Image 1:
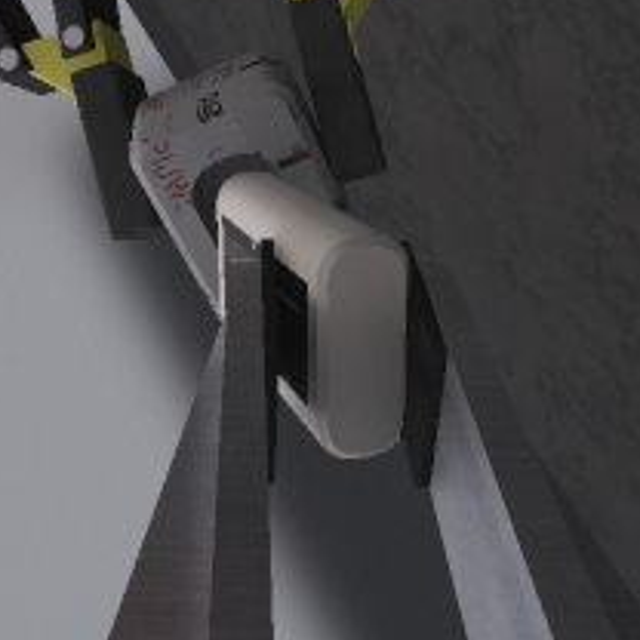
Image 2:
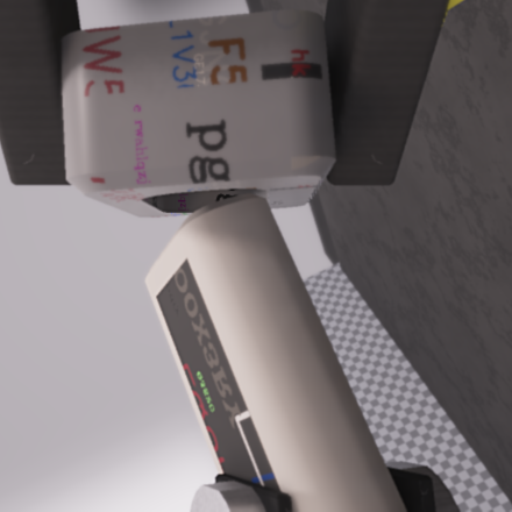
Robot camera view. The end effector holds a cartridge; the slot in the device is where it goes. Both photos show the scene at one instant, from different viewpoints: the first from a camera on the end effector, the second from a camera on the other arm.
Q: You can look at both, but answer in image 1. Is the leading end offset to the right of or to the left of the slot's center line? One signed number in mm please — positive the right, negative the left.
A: -2
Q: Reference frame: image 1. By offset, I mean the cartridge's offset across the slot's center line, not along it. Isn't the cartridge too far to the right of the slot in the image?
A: No
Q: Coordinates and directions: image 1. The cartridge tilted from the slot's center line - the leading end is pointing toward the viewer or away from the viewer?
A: Away
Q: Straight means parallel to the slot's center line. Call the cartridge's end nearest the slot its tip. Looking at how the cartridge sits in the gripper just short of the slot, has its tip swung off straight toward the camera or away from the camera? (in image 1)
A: Its tip has swung 16° away from the camera.
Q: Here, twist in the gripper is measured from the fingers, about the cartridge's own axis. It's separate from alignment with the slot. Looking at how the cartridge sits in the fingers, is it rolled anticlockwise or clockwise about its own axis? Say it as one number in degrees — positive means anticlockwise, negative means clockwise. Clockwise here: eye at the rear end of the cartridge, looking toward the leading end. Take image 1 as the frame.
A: 3
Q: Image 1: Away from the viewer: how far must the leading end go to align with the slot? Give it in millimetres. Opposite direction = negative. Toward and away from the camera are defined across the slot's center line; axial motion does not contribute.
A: -1
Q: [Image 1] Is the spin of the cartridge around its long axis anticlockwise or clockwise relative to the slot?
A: Clockwise
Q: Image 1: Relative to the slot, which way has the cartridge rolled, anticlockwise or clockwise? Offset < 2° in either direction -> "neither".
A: Clockwise
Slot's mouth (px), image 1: (260, 235)
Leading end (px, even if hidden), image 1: (251, 253)
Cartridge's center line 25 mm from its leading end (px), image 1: (290, 287)
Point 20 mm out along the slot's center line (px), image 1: (265, 290)
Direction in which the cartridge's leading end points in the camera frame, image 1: [-0.24, -0.23, 0.94]
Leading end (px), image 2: (198, 236)
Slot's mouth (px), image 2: (210, 202)
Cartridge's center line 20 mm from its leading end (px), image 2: (248, 356)
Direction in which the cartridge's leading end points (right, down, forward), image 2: [-0.37, -0.88, 0.31]
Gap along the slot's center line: 5 mm
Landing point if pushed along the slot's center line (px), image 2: (196, 203)
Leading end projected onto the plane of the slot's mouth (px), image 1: (250, 239)
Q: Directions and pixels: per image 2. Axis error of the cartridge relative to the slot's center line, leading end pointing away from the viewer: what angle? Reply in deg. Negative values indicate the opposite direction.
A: 12
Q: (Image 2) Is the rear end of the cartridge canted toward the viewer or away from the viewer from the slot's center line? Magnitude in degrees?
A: 12° toward
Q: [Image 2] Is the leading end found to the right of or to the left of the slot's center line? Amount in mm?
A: 2 mm left
